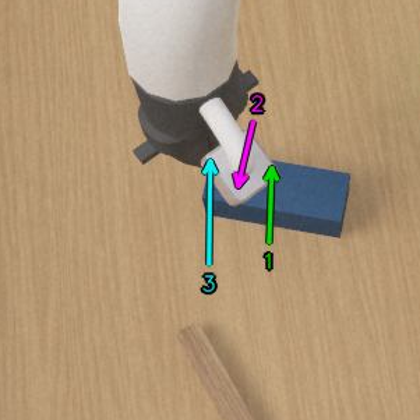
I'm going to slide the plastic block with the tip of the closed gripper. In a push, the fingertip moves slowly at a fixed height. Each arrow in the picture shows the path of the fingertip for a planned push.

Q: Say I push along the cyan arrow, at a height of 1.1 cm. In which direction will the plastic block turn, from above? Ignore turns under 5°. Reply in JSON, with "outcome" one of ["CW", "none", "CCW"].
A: {"outcome": "CW"}
